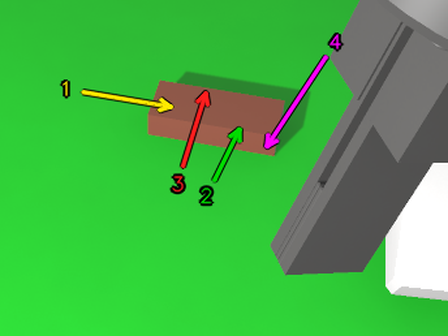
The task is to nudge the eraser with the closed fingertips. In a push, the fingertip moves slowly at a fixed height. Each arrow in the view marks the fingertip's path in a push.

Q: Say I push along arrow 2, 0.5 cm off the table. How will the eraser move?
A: It slides, and turns counterclockwise by about 30° (seen from above).
